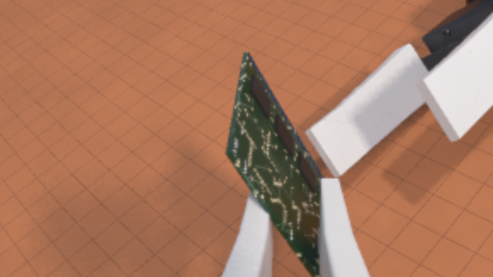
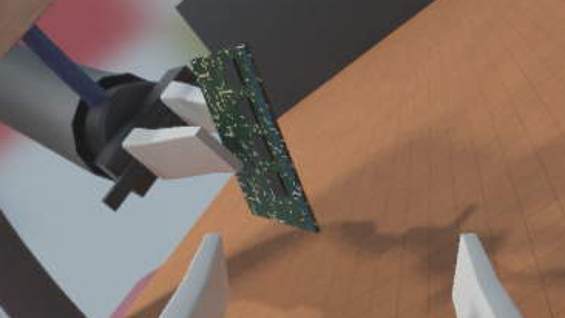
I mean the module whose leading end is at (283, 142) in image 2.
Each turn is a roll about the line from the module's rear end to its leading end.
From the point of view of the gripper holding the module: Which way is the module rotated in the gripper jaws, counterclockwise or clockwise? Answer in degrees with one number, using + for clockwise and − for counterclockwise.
-27
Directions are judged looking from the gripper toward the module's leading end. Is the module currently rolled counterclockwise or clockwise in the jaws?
counterclockwise
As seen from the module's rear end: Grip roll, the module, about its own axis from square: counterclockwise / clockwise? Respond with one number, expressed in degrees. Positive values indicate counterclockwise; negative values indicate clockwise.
27
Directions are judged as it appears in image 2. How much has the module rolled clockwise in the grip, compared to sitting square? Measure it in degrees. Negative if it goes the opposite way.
27
